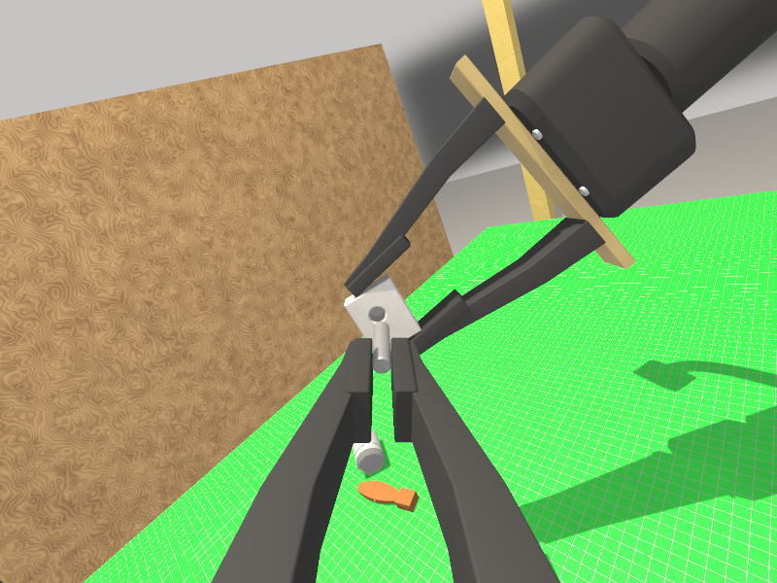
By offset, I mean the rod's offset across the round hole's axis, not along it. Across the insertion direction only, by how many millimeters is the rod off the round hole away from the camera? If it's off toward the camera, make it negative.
+4.6 mm
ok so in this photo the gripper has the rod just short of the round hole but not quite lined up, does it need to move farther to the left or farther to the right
farther to the left
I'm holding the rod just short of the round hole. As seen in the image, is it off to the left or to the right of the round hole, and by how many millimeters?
To the right, 1.3 mm
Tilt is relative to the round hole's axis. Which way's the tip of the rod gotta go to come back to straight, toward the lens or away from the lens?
Away
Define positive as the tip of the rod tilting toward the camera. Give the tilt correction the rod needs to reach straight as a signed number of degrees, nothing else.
-6
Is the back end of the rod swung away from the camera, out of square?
Yes
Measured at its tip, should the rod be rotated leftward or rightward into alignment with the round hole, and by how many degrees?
Leftward, 3°
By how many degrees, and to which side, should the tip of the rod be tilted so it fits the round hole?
3° to the left
